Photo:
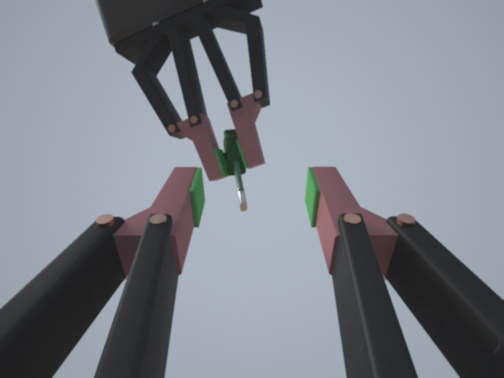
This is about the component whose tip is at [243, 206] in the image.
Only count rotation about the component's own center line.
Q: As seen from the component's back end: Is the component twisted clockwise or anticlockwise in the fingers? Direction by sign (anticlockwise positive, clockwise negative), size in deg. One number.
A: 19.6
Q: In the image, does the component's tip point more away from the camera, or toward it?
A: Toward
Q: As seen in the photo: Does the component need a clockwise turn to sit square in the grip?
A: No
